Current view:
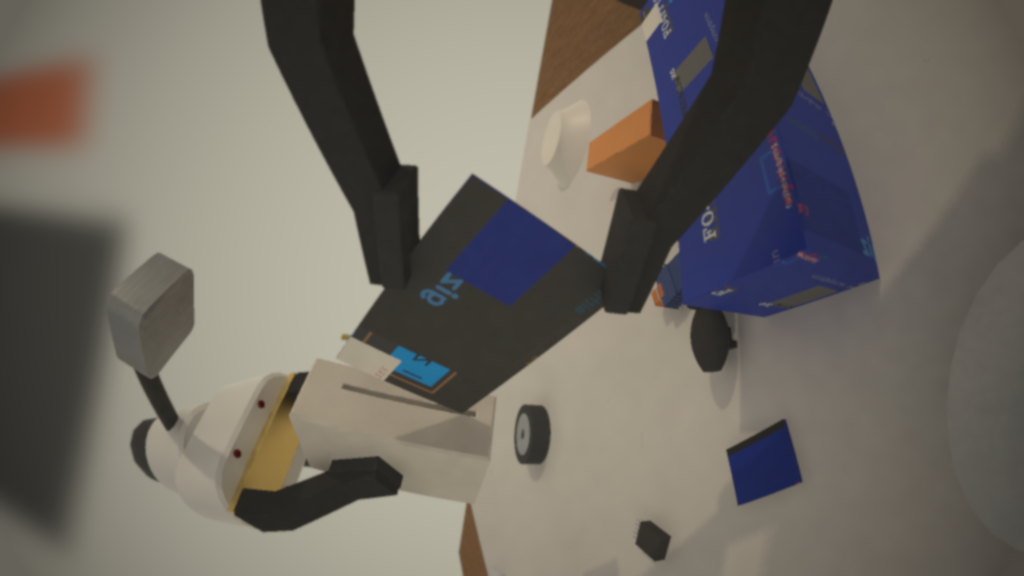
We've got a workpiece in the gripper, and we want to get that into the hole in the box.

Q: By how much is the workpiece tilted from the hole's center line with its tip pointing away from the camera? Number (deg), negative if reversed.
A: 7
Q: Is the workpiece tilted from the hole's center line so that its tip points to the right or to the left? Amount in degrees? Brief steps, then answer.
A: Tip at (401, 387)
50 mm back along its center line: (477, 314)
If it were straight, that would be at (404, 284)
The difference has a component of 74.8 px to the right
At about 3.42 px/mm, that's 74.8 / 3.42 = 21.9 mm
Its back end leans asin(21.9 / 50) = 26° that way, so its tip points to the left
Final answer: left, 26°
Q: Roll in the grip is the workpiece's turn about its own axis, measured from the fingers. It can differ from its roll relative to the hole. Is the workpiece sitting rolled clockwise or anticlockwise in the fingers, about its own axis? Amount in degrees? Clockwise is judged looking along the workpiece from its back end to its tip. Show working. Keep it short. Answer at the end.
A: Across its tip, its midline runs from (339, 359) to (459, 411)
Square in the fingers, that would run from (341, 355) to (458, 416)
So it's rolled about 5° anticlockwise
Final answer: anticlockwise, 5°
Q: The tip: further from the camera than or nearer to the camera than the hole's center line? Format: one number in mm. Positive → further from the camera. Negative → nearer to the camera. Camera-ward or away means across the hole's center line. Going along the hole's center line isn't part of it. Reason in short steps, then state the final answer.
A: Tip at (401, 387), hole at (408, 400)
Gap along the axis ≈ 12.7 mm
Pushed straight in, it lands at (401, 406)
Its miss has a component of 6.0 px nearer to the camera
Scale that way ≈ 2.06 px/mm
Offset = 6.0 / 2.06 = 2.9 mm
Final answer: -2.9
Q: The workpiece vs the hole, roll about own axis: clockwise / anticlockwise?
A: anticlockwise
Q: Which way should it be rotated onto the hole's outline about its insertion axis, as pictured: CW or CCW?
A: CW
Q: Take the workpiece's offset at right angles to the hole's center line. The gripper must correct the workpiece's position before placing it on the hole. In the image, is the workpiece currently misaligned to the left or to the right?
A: To the left
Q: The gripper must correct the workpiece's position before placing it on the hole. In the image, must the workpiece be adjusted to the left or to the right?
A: To the right
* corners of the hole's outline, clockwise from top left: (343, 383), (476, 411), (475, 416), (341, 388)
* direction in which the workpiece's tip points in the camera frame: [-0.62, 0.59, 0.52]
